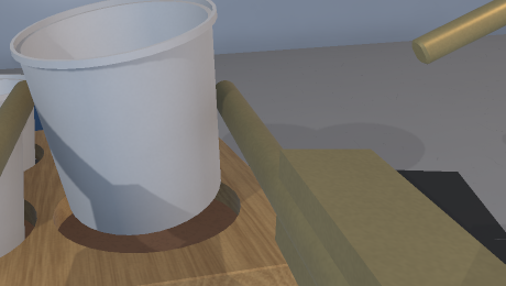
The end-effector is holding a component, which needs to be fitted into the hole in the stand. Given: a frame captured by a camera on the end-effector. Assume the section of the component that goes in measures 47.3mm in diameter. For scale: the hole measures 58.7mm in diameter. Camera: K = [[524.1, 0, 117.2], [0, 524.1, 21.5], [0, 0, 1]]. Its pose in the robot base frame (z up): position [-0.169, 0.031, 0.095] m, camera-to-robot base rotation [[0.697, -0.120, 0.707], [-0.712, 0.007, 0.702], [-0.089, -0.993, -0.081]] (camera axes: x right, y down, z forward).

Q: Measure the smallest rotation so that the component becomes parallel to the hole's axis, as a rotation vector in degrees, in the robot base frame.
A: [-3, 11, 0]

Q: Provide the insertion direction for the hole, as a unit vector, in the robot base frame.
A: [0.00, 0.00, -1.00]

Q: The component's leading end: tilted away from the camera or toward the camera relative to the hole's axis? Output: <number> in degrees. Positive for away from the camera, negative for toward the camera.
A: 11

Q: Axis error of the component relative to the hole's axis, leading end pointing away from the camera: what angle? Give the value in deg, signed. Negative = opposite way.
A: 11

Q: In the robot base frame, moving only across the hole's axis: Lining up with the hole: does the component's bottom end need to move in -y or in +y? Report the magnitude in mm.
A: +y, 1.8 mm

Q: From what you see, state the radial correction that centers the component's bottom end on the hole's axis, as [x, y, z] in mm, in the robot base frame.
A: [1.9, 1.8, 0.0]

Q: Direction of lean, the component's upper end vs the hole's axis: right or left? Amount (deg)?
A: left, 5°

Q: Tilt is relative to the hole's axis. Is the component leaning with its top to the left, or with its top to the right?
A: Top to the left

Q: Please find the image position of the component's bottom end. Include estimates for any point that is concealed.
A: [143, 183]

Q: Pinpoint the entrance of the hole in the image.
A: [145, 204]

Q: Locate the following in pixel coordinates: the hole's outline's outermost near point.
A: [150, 252]

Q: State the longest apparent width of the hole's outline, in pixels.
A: 187 px

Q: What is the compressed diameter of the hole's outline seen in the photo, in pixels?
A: 82 px

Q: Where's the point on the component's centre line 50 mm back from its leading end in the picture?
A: [114, 31]

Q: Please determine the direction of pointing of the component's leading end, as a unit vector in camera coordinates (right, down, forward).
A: [0.18, 0.95, 0.26]

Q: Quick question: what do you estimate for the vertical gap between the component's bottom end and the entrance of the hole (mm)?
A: 7.8 mm

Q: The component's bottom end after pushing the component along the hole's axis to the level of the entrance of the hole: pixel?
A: [146, 208]
